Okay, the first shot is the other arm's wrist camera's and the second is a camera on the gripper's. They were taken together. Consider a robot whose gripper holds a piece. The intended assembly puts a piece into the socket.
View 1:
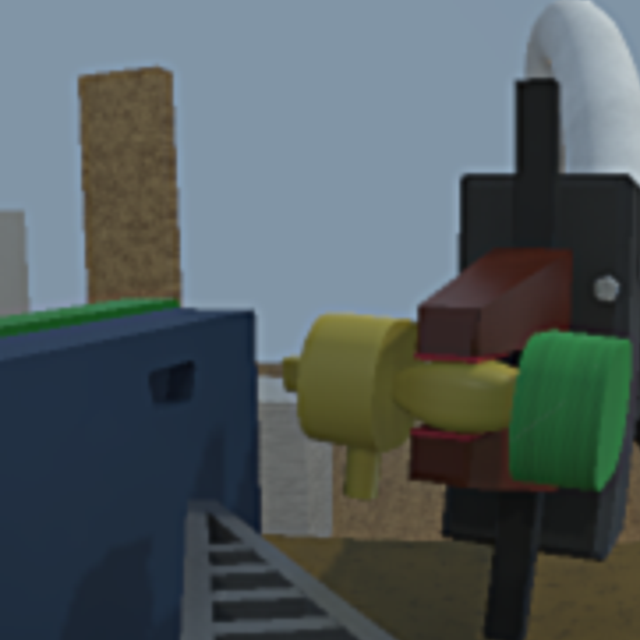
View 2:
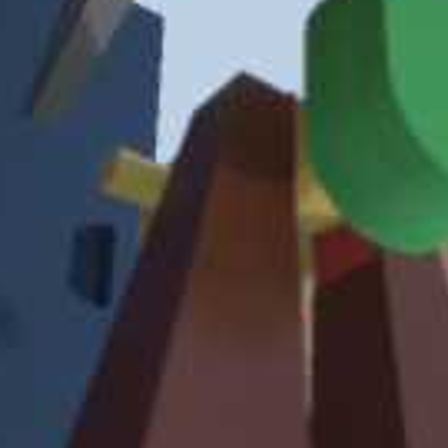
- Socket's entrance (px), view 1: [173, 387]
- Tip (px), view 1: [299, 371]
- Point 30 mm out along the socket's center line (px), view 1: [327, 397]
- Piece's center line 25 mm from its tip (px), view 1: [437, 390]
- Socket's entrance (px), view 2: [92, 261]
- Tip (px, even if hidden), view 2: [185, 254]
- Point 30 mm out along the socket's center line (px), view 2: [201, 196]
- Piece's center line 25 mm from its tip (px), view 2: [289, 180]
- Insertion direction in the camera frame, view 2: [-0.67, 0.38, 0.64]
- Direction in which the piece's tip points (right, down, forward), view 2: [-0.61, 0.44, 0.66]
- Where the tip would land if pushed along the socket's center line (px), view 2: [105, 296]
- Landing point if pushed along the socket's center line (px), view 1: [189, 366]
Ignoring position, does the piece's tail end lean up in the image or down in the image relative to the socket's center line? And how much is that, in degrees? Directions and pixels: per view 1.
4.6° down
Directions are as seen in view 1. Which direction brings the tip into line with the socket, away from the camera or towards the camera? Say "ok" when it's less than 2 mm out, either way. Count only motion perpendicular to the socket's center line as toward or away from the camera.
Towards
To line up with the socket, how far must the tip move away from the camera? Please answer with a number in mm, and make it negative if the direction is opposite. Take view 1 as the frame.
-4.8
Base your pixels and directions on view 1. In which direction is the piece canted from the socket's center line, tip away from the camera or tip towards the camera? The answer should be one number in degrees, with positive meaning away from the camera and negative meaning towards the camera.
1.7
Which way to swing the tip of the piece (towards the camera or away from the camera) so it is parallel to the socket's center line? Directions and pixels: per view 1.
Towards
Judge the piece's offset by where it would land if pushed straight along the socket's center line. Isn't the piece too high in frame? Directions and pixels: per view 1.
Yes
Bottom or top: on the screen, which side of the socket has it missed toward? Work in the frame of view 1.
top
